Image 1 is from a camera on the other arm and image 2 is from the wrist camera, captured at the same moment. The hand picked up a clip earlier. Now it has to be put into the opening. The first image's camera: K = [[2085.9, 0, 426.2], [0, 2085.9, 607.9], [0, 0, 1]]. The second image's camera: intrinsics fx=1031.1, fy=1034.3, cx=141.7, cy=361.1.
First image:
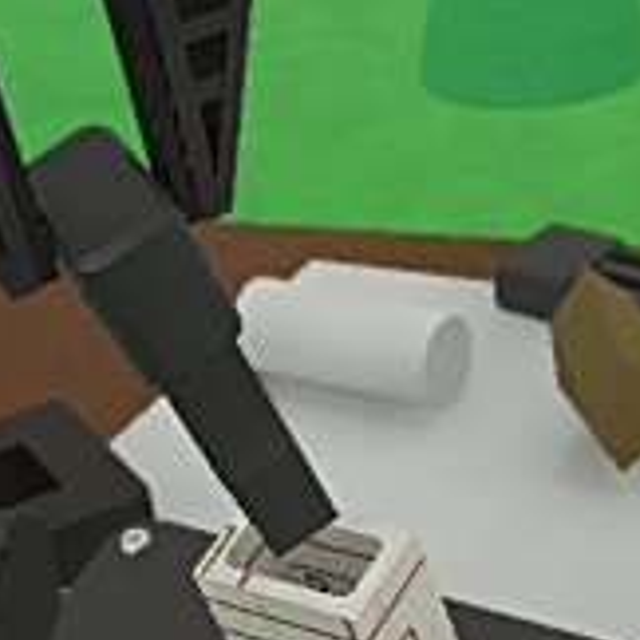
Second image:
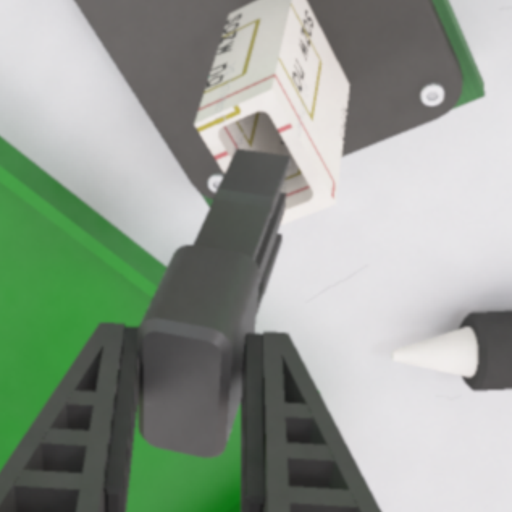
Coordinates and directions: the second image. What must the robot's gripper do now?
Tilt the clip's rear end 5.5 degrees right, pivoting on its tip. Roll it 31.4 degrees counterclockwise, as seen from its rear end. Then slide it straight in.
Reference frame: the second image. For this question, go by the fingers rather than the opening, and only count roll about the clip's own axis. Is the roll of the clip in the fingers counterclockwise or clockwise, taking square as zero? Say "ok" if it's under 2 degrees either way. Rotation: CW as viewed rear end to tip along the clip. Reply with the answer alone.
ok
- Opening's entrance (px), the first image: (302, 552)
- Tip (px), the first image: (279, 499)
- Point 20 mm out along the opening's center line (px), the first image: (243, 421)
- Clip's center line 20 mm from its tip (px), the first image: (198, 369)
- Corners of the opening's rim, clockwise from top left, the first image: (259, 506), (388, 540), (347, 600), (218, 563)
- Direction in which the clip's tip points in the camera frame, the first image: [0.34, 0.60, 0.73]
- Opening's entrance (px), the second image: (266, 164)
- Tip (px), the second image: (259, 196)
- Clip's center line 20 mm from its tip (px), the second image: (227, 277)
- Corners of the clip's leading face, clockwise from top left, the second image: (235, 148), (291, 156), (282, 243), (230, 234)
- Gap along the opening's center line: 8.4 mm
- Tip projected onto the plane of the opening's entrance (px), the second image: (266, 165)
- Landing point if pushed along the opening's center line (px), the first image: (303, 552)
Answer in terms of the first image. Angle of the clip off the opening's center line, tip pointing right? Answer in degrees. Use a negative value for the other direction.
+5.5
